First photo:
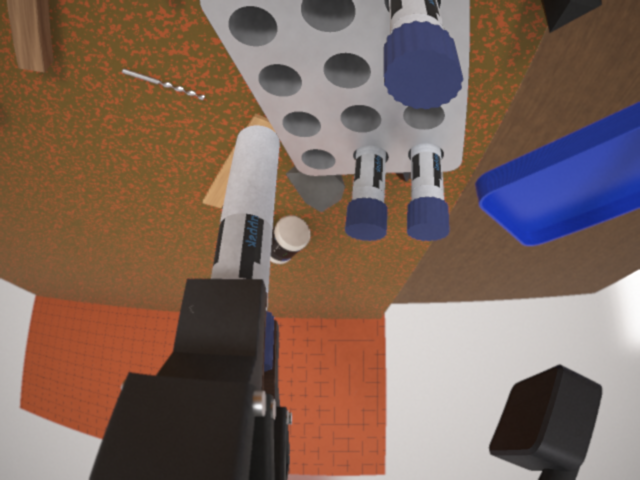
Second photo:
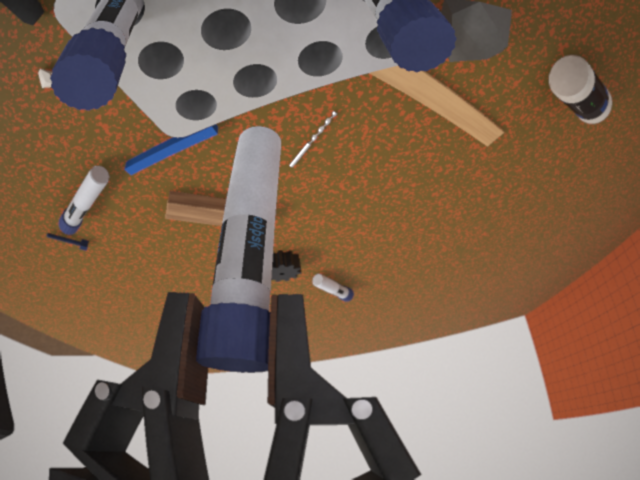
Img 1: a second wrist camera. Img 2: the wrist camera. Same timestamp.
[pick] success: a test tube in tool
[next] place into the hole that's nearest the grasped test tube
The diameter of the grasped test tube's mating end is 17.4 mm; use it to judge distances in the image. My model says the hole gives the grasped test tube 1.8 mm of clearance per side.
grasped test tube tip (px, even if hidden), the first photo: (258, 140)
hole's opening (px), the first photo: (279, 80)
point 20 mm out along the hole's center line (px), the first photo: (271, 110)
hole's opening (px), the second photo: (255, 81)
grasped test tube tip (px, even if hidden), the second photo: (260, 141)
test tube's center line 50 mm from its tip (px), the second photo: (245, 246)
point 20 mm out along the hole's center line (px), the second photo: (257, 109)
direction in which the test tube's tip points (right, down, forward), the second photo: [-0.01, -0.85, 0.53]
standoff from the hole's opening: 37.7 mm
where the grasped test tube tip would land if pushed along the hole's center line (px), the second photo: (254, 84)
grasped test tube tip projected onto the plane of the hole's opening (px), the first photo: (276, 80)

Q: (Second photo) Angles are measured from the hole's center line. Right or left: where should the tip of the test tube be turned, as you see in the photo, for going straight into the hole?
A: left

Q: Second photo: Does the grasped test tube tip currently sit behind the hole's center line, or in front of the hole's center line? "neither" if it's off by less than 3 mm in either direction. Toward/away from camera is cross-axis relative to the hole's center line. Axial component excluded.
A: neither

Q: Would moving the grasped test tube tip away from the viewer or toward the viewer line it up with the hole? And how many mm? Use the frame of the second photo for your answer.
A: toward, 1.5 mm

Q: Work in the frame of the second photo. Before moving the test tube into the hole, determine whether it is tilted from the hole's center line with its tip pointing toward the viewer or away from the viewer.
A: away

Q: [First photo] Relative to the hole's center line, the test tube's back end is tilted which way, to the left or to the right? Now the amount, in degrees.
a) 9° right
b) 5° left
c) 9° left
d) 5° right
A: d

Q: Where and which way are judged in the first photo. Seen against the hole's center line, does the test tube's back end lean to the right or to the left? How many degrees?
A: right, 5°

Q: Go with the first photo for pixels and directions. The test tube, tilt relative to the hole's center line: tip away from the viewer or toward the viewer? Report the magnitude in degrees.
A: away, 11°

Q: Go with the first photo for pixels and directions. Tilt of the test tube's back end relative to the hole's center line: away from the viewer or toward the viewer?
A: toward
